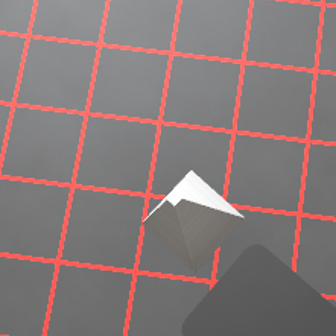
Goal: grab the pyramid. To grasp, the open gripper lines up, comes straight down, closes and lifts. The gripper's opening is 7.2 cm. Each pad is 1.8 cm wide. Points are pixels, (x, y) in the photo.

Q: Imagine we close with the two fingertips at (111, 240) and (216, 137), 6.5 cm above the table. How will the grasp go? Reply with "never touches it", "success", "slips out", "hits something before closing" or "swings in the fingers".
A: success
